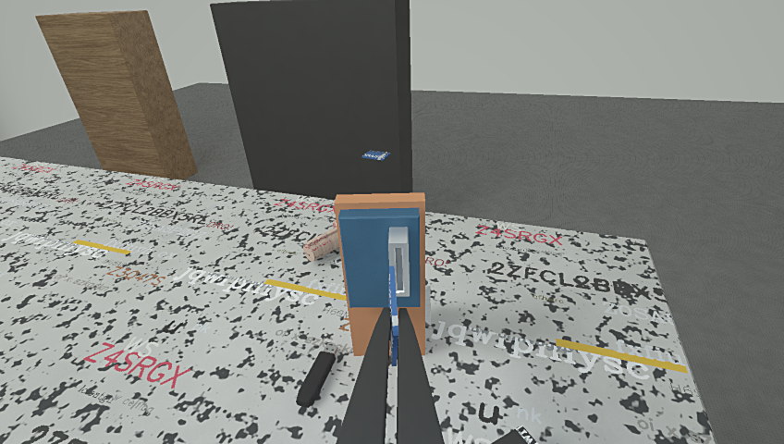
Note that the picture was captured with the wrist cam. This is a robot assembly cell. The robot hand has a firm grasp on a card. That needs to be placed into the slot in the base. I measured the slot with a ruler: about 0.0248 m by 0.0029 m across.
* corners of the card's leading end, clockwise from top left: (389, 265), (394, 265), (393, 299), (388, 299)

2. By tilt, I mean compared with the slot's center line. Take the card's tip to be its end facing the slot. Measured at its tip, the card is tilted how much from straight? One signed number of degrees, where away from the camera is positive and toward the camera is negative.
-14°

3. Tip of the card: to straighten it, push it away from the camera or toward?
Away

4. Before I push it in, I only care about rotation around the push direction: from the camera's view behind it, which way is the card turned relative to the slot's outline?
Clockwise

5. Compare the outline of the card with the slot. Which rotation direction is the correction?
Counterclockwise
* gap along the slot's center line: 0.0122 m
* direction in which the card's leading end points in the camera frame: [-0.05, -0.70, 0.71]
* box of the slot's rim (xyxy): [395, 248, 403, 291]
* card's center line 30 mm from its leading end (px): (394, 347)
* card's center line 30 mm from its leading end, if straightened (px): (388, 335)
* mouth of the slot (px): (399, 270)

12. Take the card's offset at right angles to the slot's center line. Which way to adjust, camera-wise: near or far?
Far.

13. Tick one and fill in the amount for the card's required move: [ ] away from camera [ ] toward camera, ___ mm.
Away from camera, 2.5 mm
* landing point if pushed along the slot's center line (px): (392, 266)
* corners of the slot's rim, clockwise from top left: (395, 248), (401, 248), (403, 291), (397, 291)
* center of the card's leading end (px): (391, 283)

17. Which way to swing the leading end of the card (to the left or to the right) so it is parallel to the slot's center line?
right

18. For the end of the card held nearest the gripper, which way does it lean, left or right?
right
